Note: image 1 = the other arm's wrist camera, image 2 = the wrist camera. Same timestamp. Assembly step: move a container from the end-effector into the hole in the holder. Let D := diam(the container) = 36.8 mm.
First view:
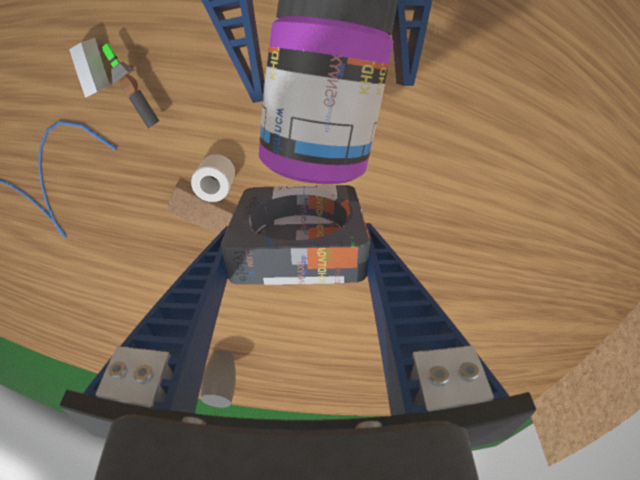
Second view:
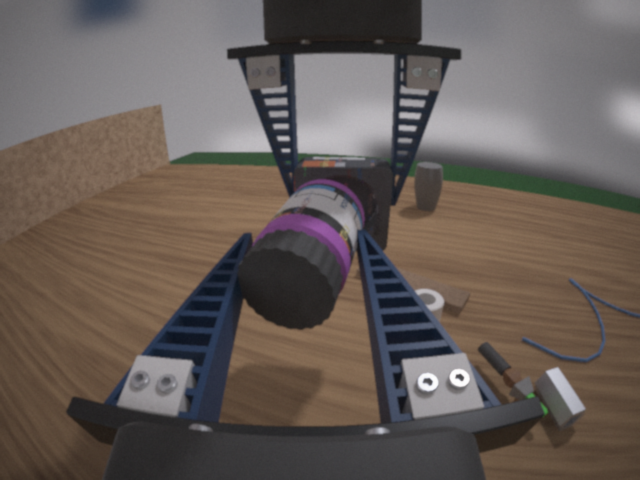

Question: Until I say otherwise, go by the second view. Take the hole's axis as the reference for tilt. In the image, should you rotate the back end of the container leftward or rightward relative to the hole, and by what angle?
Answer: Rightward, 9°
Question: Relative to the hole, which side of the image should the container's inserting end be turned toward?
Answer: Left
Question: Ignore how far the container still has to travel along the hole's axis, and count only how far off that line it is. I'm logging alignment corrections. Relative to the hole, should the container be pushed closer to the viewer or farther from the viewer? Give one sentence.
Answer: It should be pushed farther from the viewer.
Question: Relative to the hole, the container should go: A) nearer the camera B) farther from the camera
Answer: B
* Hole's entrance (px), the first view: (297, 210)
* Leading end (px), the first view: (312, 163)
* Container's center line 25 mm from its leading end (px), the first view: (323, 92)
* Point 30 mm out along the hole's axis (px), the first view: (294, 138)
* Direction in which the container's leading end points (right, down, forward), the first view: [-0.15, 0.82, 0.55]
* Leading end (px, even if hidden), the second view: (326, 214)
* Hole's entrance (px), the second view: (342, 212)
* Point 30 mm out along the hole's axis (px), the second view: (339, 241)
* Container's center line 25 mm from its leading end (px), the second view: (312, 240)
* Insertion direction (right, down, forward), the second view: [0.10, -0.54, 0.84]
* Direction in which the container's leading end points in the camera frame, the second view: [0.26, -0.50, 0.82]
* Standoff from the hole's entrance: 23 mm
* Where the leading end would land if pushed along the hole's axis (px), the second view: (330, 193)
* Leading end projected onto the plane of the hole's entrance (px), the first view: (313, 223)
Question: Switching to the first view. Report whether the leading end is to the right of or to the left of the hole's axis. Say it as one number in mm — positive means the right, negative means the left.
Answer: 6
